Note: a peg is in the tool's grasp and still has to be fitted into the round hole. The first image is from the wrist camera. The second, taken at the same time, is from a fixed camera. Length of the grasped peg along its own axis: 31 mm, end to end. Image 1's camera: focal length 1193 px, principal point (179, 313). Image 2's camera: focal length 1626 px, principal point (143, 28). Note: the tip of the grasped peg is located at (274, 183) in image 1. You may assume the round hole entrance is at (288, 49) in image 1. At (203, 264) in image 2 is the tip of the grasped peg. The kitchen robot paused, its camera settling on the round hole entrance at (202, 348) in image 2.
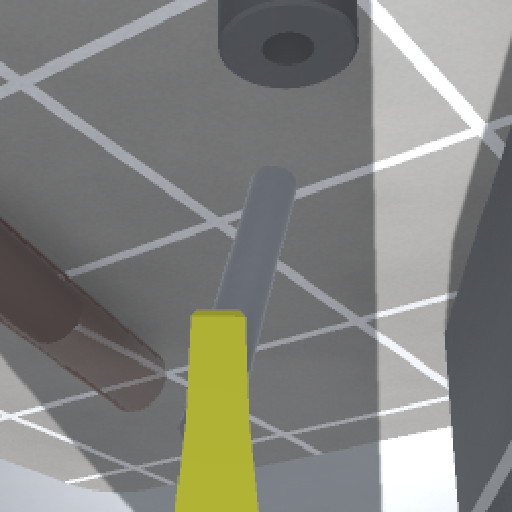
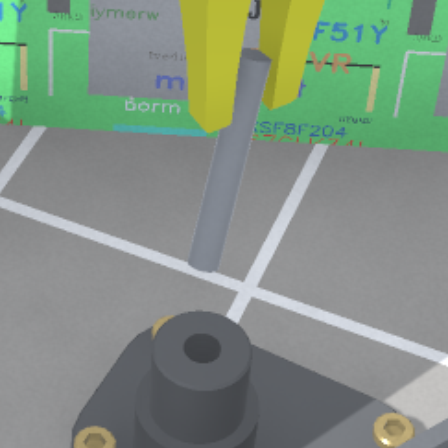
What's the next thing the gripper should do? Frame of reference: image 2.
Swing the peg's back end 8° left and 20° closer to the camera, pivoting on its leading end. Shift the peg 0.9 mm right and 1.4 mm closer to the camera. Then push it straight in.

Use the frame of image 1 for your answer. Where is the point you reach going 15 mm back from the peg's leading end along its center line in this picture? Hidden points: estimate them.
(245, 290)

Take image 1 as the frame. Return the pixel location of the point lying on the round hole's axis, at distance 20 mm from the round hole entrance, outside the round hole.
(291, 218)

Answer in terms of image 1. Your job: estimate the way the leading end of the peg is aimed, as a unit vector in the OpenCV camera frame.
[0.23, -0.70, 0.68]

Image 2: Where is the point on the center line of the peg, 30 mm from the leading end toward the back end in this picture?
(252, 64)

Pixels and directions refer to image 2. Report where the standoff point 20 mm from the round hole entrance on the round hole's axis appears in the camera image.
(211, 253)

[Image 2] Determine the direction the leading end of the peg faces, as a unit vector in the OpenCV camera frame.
[-0.20, 0.92, 0.34]

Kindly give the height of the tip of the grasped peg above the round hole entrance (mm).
16.2 mm

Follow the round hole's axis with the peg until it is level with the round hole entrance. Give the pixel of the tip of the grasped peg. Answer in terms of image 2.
(196, 340)

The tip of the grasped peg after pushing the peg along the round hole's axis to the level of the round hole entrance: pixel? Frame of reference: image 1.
(272, 48)
